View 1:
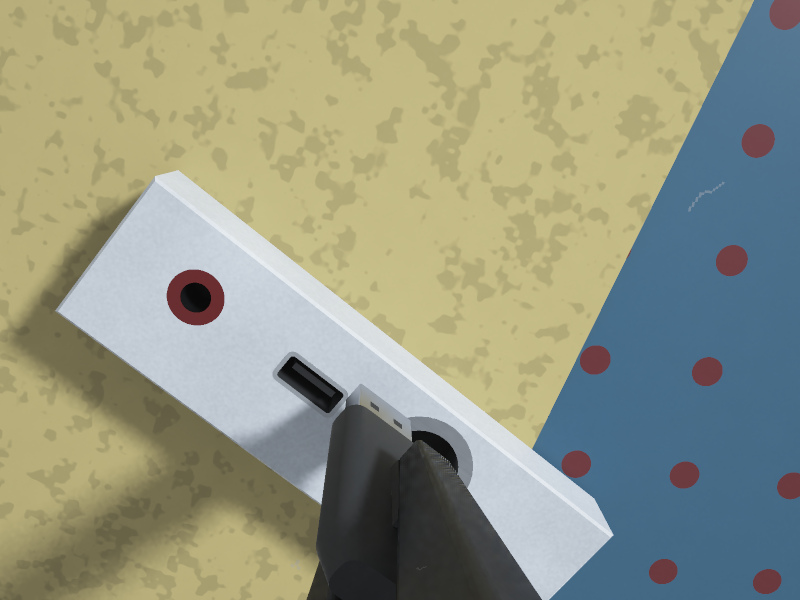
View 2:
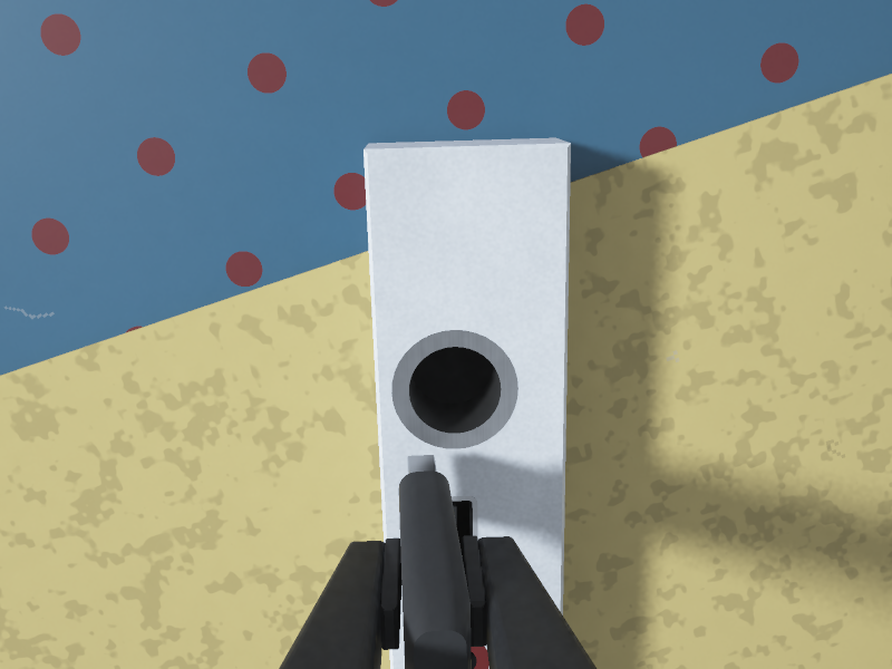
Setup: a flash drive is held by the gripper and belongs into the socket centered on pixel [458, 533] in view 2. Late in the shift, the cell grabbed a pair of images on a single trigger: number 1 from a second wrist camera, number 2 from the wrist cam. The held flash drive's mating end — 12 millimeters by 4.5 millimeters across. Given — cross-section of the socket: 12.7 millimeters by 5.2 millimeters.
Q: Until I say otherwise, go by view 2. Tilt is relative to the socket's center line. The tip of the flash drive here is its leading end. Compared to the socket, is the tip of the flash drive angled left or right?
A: Left.
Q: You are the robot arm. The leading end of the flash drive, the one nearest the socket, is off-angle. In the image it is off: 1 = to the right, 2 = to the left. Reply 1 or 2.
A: 2
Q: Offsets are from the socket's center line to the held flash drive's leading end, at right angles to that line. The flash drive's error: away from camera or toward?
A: Toward the camera.
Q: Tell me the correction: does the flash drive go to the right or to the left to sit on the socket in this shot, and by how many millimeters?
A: To the right, 6 millimeters
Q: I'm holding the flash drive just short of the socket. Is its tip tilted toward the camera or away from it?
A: Away from the camera.
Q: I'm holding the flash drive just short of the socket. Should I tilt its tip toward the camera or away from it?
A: Toward the camera.
